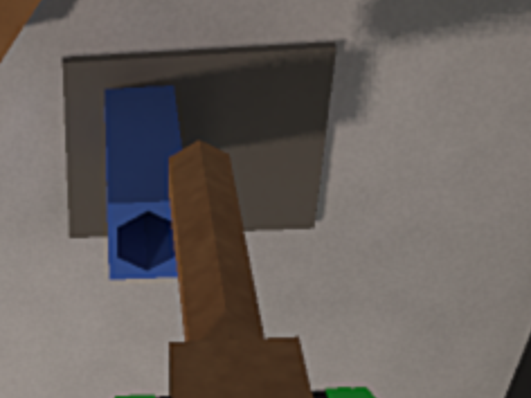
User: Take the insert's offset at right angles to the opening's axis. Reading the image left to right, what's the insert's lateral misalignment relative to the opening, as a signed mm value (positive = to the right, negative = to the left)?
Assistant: +9 mm
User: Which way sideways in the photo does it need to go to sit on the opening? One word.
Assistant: left
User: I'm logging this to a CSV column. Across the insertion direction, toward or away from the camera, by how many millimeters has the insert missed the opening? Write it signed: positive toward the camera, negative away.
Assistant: 11
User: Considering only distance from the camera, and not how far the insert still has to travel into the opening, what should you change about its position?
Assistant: Move it farther from the camera
